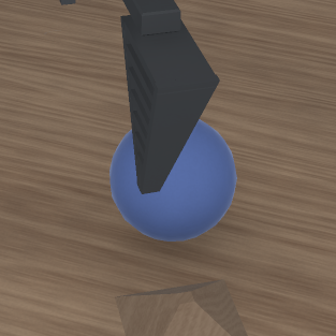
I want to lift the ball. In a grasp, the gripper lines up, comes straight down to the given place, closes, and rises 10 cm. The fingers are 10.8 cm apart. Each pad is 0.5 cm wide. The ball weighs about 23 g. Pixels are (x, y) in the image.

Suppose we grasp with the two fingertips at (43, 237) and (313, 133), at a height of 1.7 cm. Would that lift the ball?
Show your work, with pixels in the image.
Way in: clear.
The fingers overlap it by 2.4 cm from their tips.
Width at the pads: 4.2 cm
Once gripped, the pads press on it head-on.
Weight: about 23 g
Center of mass: (173, 177), 0.1 cm horizontally from the middle of where it's gripped
The pads can hold that.
Answer: Yes
